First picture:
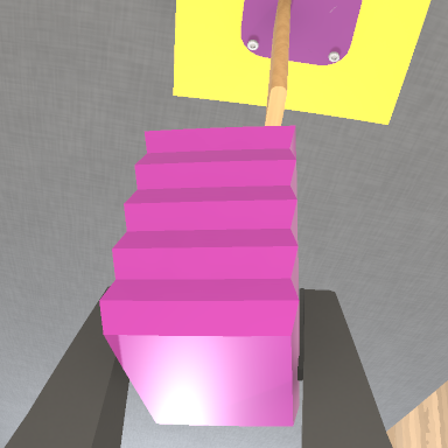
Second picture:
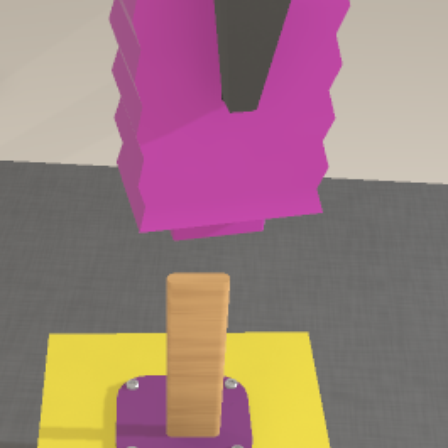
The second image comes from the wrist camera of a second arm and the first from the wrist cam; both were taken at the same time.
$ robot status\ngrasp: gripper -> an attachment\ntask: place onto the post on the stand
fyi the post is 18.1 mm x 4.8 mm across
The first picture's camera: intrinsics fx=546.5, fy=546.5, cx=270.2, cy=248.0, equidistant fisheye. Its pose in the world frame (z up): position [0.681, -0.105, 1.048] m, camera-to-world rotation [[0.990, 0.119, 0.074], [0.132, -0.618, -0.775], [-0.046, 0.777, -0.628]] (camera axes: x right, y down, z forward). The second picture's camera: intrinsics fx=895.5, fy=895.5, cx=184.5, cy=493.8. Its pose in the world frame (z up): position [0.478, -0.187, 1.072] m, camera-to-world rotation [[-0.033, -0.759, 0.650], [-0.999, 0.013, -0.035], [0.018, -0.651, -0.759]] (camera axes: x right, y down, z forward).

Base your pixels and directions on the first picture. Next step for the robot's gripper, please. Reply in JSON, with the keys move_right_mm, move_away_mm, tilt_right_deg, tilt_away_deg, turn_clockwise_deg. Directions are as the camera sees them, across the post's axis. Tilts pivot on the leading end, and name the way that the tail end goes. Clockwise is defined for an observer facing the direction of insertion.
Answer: {"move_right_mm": 10.5, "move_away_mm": -2.6, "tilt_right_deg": -2, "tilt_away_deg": 1, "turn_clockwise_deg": 10}

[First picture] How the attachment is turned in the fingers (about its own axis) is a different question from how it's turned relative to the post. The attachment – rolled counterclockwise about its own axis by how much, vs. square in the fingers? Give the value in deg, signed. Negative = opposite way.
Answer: 0.6

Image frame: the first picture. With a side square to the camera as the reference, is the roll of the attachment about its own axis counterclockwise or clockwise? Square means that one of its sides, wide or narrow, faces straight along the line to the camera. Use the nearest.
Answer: Counterclockwise
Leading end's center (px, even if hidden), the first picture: (231, 168)
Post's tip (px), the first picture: (275, 111)
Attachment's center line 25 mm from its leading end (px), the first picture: (224, 240)
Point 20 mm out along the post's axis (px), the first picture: (272, 155)
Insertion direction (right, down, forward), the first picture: [0.05, -0.78, 0.63]
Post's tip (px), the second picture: (198, 278)
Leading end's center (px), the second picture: (214, 225)
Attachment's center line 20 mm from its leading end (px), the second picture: (217, 151)
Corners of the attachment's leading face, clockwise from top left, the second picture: (165, 220), (253, 210), (264, 231), (173, 241)
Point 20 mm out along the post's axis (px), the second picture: (200, 215)
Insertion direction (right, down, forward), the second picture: [-0.02, 0.65, 0.76]
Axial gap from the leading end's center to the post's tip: 23.7 mm
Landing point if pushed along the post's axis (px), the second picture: (210, 300)
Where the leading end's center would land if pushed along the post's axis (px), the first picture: (239, 114)

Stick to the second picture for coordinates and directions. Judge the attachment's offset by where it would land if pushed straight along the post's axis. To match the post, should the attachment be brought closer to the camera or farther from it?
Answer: Farther
